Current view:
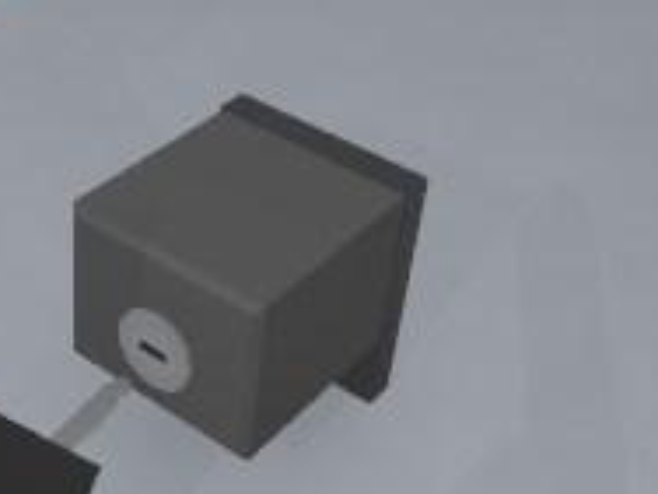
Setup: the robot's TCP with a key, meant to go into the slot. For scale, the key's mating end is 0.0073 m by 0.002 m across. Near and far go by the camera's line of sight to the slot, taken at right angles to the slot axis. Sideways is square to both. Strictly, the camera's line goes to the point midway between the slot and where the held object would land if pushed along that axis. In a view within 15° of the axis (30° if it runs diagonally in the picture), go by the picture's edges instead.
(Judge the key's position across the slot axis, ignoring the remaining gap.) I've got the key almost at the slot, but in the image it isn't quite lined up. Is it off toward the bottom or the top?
bottom

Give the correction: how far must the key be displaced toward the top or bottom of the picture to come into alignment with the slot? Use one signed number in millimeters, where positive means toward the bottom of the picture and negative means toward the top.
-1.7 mm

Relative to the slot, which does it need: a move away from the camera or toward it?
toward

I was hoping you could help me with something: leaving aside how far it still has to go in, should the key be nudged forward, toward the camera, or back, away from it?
forward

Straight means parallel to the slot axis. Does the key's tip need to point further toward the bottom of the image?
Yes

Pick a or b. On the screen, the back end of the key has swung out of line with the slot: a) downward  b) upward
a
